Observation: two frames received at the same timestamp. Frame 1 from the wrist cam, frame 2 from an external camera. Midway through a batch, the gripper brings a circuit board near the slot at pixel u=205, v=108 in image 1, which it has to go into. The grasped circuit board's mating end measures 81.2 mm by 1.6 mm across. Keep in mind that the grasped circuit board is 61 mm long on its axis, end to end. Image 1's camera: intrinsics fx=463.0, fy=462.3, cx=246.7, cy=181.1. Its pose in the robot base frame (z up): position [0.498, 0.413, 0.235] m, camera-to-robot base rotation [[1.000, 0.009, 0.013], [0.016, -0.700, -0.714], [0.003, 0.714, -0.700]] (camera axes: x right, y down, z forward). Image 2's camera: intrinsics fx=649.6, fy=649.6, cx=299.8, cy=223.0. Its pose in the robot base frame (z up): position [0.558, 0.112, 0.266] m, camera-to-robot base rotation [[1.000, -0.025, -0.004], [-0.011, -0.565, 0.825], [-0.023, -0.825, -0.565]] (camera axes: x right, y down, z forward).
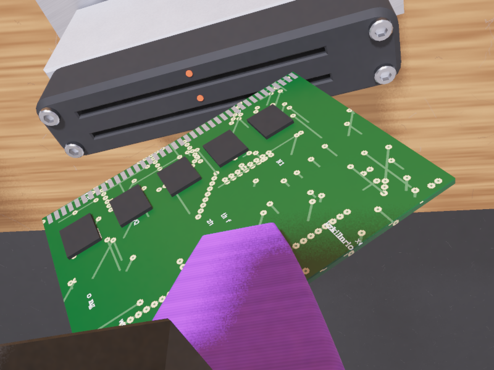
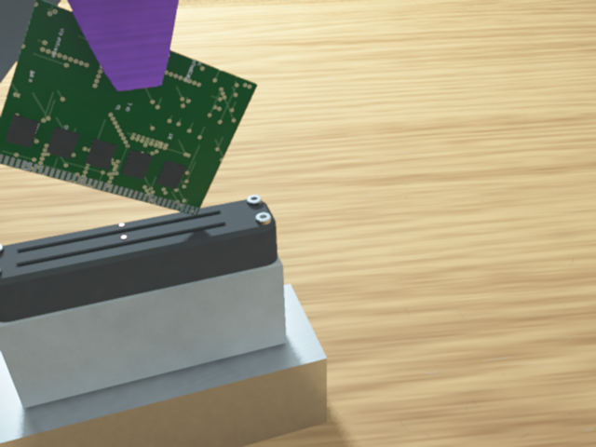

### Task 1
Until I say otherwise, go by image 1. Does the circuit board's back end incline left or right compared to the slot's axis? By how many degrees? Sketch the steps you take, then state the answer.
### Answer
Leading end at (174, 142)
30 mm back along its center line: (220, 201)
If it were straight, that would be at (161, 226)
The difference has a component of 55.4 px right
At about 4.27 px/mm, that's 55.4 / 4.27 = 13.0 mm
Its back end leans asin(13.0 / 30) = 26° that way, so its leading end points left
Answer: Right, 26°
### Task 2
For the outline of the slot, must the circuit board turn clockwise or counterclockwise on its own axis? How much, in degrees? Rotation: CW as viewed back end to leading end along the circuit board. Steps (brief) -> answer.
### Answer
Across its leading end, its midline runs from (49, 216) to (287, 76)
Matched to the slot, that would run from (50, 216) to (287, 76)
So it's rolled about 0°
Answer: 0°
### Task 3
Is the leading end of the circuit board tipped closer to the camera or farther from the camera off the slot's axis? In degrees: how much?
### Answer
Farther, 15°
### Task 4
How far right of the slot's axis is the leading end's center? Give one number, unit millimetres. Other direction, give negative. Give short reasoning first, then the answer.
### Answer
Leading end at (174, 142), slot at (205, 108)
Gap along the axis ≈ 22.6 mm
Pushed straight in, it lands at (182, 96)
Its miss has a component of 24.1 px left
Scale that way ≈ 3.16 px/mm
Offset = 24.1 / 3.16 = 7.6 mm
Answer: -7.6
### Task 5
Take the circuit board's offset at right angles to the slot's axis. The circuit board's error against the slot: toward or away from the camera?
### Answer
Toward
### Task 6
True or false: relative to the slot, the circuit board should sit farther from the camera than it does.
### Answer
True
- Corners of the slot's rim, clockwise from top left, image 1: (95, 133), (325, 75), (326, 81), (98, 137)
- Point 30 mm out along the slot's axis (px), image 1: (198, 173)
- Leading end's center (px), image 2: (99, 189)
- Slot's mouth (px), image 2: (125, 243)
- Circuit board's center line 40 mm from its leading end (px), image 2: (135, 97)
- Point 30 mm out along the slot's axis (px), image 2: (111, 179)
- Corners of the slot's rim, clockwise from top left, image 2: (21, 262), (220, 223), (221, 225), (21, 265)
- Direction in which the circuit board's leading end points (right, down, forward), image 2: [-0.44, 0.82, 0.37]
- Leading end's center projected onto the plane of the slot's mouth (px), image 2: (110, 237)
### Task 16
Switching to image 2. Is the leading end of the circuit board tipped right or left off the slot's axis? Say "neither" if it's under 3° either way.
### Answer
Left
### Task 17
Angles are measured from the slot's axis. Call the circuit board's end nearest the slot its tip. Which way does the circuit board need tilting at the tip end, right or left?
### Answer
Right
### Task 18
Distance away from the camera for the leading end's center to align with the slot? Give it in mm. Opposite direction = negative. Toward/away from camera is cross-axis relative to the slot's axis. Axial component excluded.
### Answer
-6.8
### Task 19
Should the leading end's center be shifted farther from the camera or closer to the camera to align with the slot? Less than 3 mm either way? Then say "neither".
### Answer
Closer
